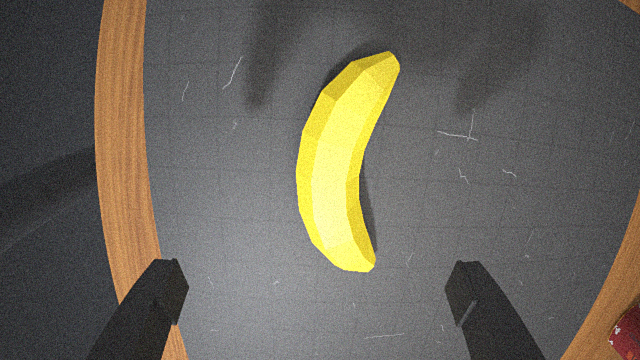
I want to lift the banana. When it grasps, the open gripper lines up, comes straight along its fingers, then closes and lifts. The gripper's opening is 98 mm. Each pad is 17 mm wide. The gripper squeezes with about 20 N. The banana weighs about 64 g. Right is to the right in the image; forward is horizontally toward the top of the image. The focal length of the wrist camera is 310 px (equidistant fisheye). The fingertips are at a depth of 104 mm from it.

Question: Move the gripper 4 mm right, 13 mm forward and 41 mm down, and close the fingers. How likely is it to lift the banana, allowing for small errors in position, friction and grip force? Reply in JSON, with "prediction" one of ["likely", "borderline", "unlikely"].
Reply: {"prediction": "unlikely"}

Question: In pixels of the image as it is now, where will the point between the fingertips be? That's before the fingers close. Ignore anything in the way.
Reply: [325, 200]
